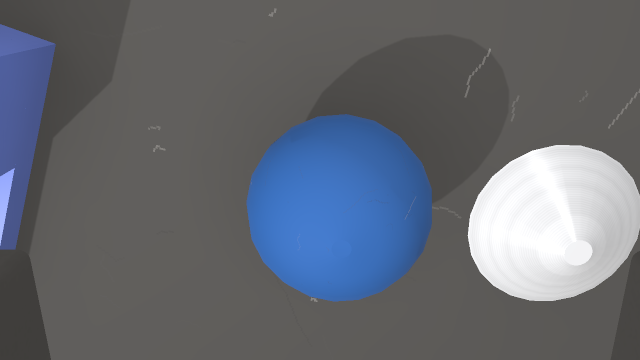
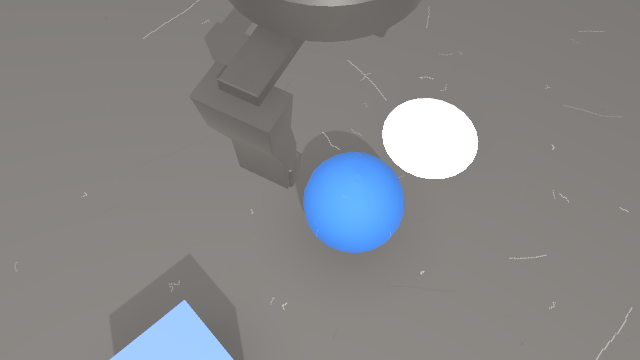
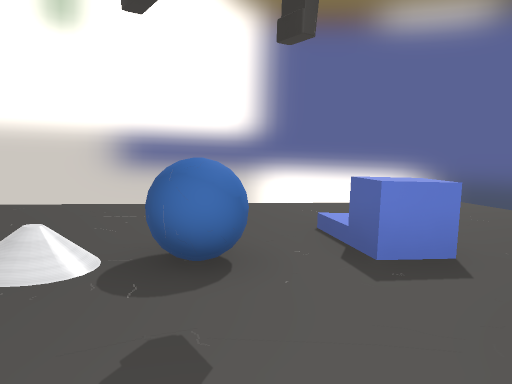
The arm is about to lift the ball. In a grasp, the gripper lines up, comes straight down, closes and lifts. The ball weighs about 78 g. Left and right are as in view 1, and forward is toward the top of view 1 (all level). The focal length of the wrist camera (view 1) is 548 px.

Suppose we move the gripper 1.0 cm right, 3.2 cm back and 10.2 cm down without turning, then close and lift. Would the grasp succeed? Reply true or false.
true

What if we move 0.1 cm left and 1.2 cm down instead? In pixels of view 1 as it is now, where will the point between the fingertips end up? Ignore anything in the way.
(322, 286)

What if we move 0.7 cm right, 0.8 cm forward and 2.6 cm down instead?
(368, 213)
